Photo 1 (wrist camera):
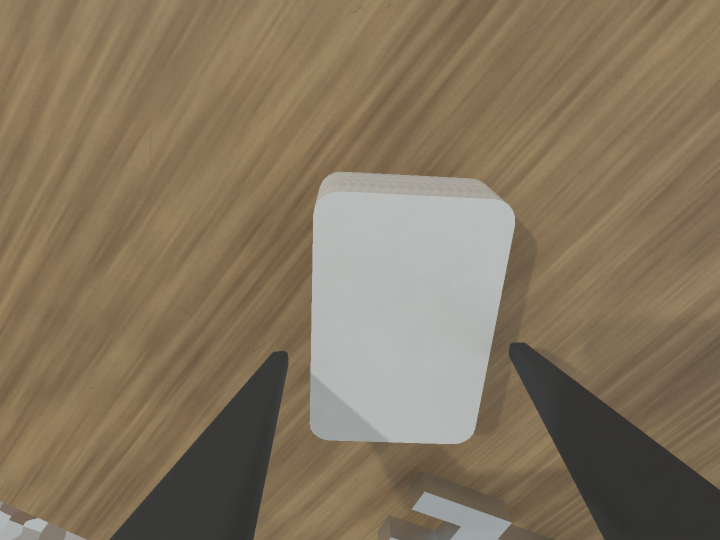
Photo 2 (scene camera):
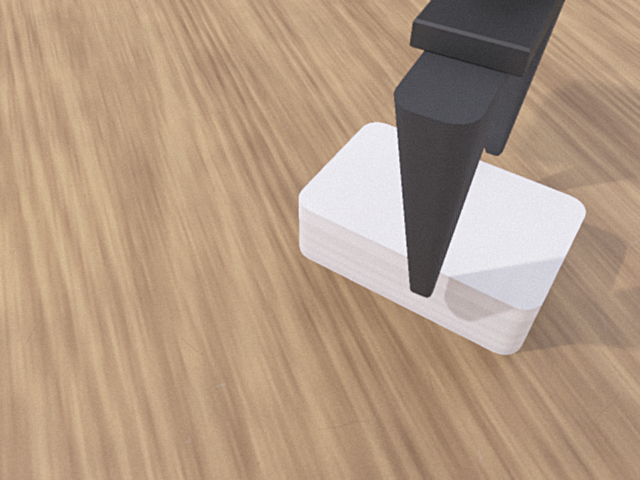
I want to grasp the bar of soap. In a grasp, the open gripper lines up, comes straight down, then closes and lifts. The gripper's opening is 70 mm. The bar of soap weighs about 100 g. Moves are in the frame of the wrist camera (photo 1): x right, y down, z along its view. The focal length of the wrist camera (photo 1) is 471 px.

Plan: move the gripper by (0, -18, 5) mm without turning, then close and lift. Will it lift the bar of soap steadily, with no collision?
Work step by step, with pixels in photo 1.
Open fingertips: (290, 299) and (504, 291)
Their height above the table: 14 mm
Way in: clear.
The fingers overlap it by 12 mm from their tips.
Width at the pads: 56 mm
Once gripped, the pads press on it head-on.
Weight: about 100 g
Center of mass: (398, 313), 7 mm horizontally from the middle of where it's gripped
The pads can hold that.
Answer: Yes.
